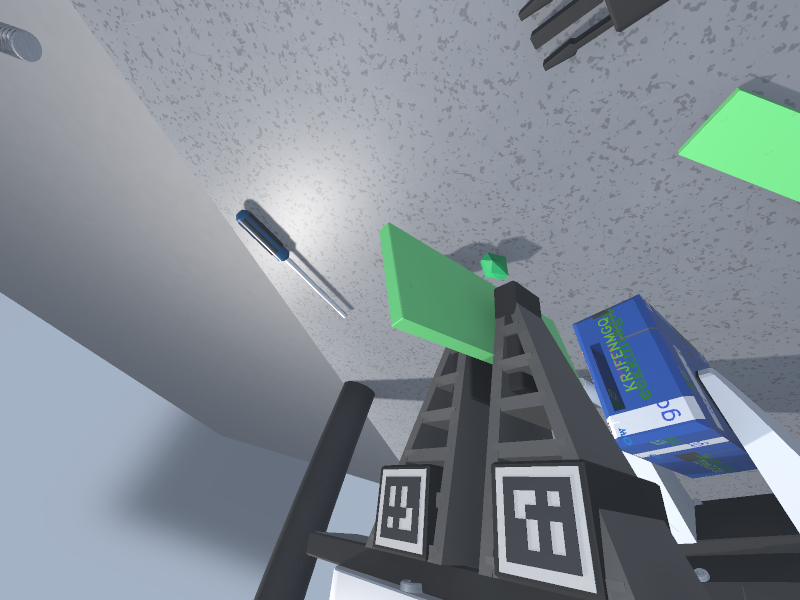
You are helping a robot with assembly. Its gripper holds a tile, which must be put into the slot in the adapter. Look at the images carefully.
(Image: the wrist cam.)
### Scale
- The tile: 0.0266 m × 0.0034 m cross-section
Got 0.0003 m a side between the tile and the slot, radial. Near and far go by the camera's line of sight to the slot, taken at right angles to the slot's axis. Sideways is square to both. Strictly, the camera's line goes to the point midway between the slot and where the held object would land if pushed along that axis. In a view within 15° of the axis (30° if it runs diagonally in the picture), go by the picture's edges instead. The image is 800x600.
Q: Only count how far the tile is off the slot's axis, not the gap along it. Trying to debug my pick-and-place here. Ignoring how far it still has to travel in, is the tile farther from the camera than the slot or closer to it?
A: Farther

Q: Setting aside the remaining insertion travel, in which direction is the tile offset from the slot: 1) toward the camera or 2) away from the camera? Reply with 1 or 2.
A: 2

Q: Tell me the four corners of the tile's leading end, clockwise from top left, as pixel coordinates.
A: [545, 325], [553, 321], [585, 391], [575, 394]

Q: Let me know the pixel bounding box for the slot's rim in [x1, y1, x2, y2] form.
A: [589, 342, 625, 411]

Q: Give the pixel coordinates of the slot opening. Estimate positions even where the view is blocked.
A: [606, 375]

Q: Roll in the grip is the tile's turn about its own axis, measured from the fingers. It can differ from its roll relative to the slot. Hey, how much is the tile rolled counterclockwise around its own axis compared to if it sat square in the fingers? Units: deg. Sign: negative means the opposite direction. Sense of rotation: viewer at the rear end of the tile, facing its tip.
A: 12

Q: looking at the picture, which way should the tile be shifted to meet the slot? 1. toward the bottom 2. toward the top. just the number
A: 2

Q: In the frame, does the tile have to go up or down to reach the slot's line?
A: It has to go up in the frame.

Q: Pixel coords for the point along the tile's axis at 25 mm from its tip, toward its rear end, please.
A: [525, 336]

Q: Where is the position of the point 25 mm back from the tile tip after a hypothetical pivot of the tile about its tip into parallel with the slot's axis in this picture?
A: [521, 330]

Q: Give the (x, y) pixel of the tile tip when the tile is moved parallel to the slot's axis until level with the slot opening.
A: [601, 378]

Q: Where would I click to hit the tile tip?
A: [563, 355]

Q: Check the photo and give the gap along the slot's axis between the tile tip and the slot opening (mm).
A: 27.8

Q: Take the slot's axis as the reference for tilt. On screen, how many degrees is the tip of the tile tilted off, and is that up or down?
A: 2°, up

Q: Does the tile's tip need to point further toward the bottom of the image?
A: Yes

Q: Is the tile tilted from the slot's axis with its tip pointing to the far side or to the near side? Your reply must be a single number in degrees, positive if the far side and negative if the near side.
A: 6

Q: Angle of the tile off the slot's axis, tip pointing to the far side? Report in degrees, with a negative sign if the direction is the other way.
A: 6

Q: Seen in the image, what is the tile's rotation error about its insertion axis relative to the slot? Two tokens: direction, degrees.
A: anticlockwise 3

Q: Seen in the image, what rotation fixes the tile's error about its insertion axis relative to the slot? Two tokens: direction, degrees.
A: clockwise 3

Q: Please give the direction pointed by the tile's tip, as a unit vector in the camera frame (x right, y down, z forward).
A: [0.74, 0.32, 0.60]
